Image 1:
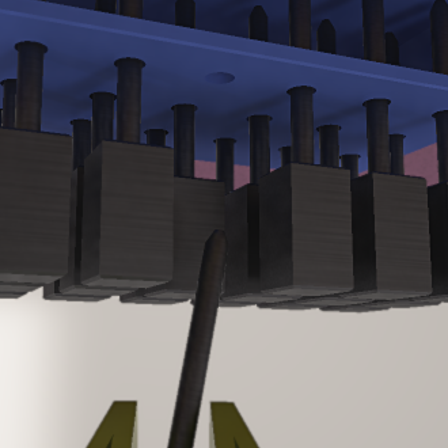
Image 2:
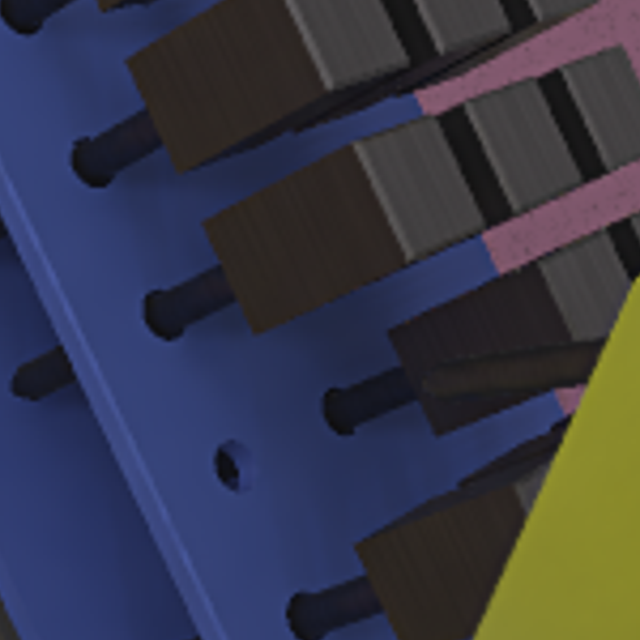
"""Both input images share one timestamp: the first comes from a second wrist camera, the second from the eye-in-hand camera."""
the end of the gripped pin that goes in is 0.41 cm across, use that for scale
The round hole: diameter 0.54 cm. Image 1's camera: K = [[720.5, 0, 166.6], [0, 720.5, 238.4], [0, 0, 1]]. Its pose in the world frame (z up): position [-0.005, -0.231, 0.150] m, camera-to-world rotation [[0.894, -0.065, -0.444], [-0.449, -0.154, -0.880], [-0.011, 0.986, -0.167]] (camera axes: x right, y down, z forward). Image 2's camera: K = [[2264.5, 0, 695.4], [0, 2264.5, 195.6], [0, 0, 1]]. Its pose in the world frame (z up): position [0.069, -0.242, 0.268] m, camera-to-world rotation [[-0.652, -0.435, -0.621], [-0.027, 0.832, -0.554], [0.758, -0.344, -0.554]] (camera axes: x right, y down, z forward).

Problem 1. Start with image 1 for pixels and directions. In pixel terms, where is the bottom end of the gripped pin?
[219, 231]
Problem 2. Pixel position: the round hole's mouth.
[219, 78]
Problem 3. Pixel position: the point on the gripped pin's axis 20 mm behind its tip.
[198, 347]
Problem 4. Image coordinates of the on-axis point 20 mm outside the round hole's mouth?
[219, 189]
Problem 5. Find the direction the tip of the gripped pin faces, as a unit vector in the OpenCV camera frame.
[0.19, -0.95, 0.26]
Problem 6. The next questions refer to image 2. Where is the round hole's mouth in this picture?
[236, 466]
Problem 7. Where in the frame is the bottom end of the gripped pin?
[427, 383]
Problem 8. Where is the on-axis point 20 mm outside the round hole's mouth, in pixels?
[374, 406]
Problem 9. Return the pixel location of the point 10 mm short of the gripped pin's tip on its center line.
[511, 372]
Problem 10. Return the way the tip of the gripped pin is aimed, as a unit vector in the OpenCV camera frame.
[-0.81, 0.15, 0.56]
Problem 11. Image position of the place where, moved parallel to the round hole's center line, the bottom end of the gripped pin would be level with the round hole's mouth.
[235, 466]
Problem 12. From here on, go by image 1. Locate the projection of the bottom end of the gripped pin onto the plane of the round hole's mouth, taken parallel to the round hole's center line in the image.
[219, 78]
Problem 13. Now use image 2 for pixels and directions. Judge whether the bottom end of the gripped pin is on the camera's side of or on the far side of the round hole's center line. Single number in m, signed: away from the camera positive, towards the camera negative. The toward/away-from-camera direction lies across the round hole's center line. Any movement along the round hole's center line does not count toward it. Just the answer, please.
0.0000
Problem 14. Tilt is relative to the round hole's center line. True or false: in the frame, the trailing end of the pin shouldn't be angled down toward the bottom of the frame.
True
